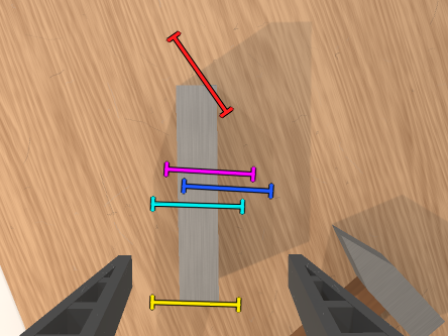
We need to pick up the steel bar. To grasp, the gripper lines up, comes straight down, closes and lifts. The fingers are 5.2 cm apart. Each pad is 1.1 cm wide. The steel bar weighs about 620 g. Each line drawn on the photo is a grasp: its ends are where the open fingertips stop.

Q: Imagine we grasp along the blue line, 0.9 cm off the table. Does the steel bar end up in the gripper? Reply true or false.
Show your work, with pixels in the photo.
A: Open fingertips: [183, 186] and [271, 191]
Way in: a finger hits the steel bar at [177, 203].
Answer: false
